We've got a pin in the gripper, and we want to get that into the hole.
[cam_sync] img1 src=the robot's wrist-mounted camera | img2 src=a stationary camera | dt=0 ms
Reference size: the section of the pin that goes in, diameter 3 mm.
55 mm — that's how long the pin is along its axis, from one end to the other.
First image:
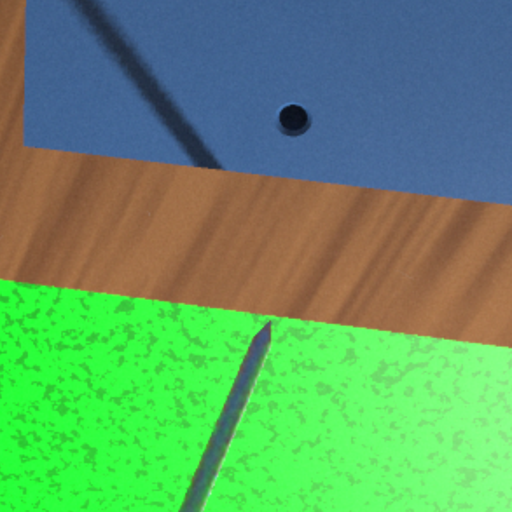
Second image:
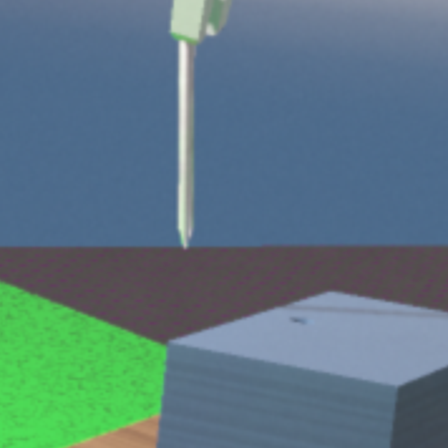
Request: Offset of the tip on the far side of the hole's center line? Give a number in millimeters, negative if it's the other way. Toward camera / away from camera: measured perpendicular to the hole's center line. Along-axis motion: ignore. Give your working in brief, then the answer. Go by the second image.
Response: The second image: tip at x=185, y=248, hole at x=302, y=320
The first image: tip at x=270, y=321, hole at x=293, y=119
Let g be the gap along the axis, d the offset away from the second image's camera, and s the offset to the right in the second image
s ≈ -25.8 mm
In the second image it looks 12.1 mm out along the axis: 0.98 g + 0.18 d = 12.1
In the first image it looks 0.6 mm across the axis (right is positive): -0.92 d - 0.38 s = 0.6
Solving: g = 10.5 mm, d = 10.0 mm
Answer: 10.0
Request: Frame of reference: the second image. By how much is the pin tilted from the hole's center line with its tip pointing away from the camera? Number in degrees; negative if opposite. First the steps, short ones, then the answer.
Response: If it were straight, the pin would be seen about 81° from end-on
It's seen about 95° from end-on
Its back end leans 95 - 81 = 14° away from the camera, so its tip points towards the camera
Answer: -14
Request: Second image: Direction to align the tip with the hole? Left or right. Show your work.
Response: Tip at x=185, y=248, hole at x=302, y=320
Gap along the axis ≈ 10.6 mm
Pushed straight in, it lands at x=180, y=298
Its miss has a component of 123.9 px left
Scale that way ≈ 4.8 px/mm
Offset = 123.9 / 4.8 = 25.8 mm
Answer: right
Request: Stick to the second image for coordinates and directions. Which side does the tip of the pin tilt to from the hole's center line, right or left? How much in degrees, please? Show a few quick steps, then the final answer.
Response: Tip at x=185, y=248
30 mm back along its center line: x=186, y=105
If it were straight, that would be at x=201, y=105
The difference has a component of 15.2 px left
At about 4.81 px/mm, that's 15.2 / 4.81 = 3.2 mm
Its back end leans asin(3.2 / 30) = 6° that way, so its tip points right
Answer: 6 degrees right
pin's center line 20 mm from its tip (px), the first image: x=229, y=417
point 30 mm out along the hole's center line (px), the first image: x=279, y=220
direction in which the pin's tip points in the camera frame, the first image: [0.37, -0.64, 0.68]
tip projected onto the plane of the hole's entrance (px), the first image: x=275, y=284
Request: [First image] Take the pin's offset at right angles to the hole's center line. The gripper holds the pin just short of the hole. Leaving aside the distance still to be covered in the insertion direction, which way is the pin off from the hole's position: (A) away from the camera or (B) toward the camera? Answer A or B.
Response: A
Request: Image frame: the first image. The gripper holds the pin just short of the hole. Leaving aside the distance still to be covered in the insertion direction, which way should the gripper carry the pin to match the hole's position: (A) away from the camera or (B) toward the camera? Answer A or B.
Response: B
